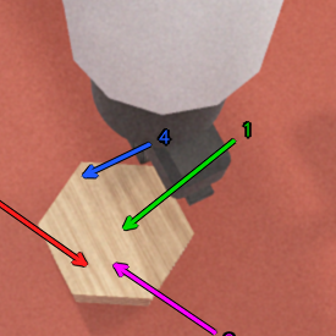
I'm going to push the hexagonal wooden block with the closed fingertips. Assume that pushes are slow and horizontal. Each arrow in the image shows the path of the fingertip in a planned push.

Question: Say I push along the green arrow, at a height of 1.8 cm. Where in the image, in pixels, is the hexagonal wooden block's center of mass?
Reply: (115, 236)

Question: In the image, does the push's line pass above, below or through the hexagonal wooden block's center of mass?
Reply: Through it

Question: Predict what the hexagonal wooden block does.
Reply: It slides along with almost no turn.
